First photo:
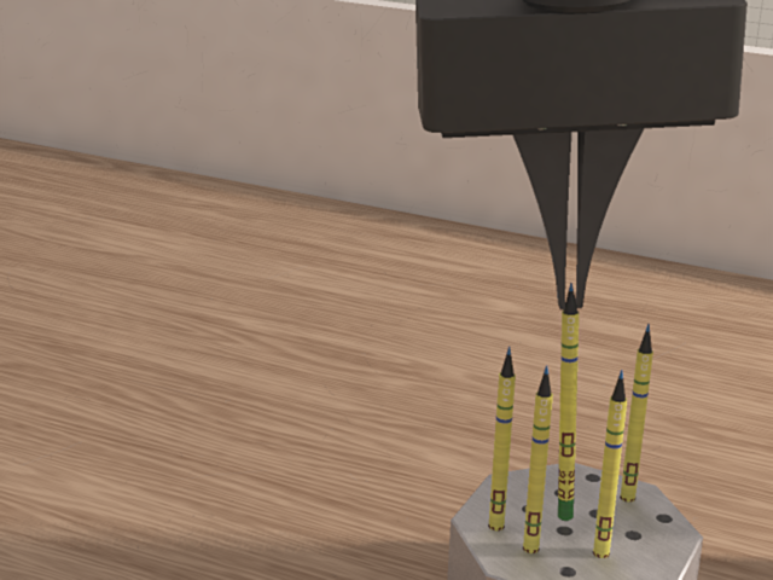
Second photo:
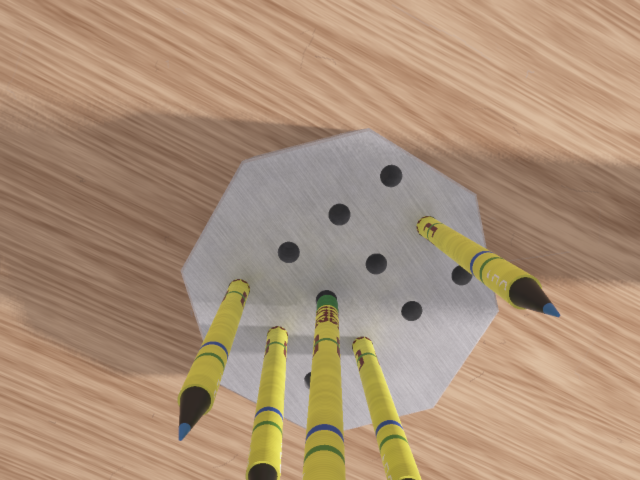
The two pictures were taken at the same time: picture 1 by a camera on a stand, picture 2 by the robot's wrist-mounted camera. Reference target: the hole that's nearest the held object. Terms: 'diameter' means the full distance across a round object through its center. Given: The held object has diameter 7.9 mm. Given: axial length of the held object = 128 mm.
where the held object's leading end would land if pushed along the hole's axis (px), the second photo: (326, 298)
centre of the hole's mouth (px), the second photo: (326, 300)
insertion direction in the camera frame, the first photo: [-0.03, 0.91, 0.41]
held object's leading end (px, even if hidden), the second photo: (327, 304)
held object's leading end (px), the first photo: (565, 517)
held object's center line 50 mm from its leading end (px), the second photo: (326, 360)
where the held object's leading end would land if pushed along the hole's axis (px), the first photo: (564, 529)
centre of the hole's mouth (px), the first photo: (564, 530)
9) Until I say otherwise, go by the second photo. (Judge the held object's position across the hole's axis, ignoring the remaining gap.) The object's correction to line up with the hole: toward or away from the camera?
Away
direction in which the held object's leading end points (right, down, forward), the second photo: [0.02, -0.19, 0.98]
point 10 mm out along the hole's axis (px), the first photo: (566, 513)
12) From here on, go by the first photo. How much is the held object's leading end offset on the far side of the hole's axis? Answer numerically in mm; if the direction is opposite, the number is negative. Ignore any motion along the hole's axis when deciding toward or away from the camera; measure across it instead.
1
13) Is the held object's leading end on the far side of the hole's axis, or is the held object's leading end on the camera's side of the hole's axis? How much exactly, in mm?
far side, 1 mm
